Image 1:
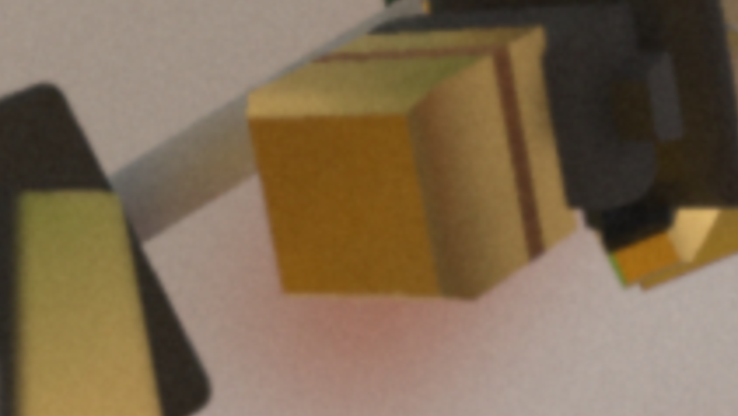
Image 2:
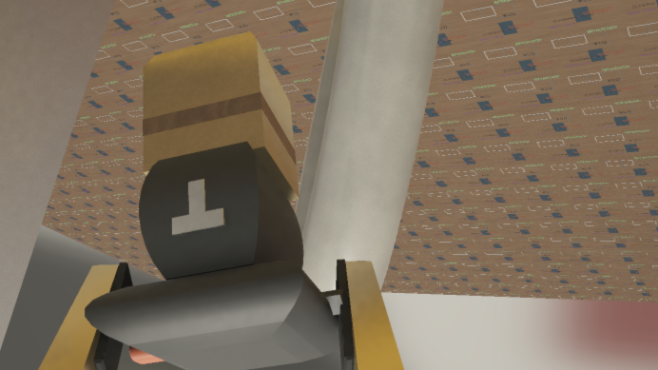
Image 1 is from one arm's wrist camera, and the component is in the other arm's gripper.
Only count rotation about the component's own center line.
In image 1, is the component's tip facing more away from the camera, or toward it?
Toward
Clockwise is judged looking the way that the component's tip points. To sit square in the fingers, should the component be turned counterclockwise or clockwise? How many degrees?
Clockwise, 15°
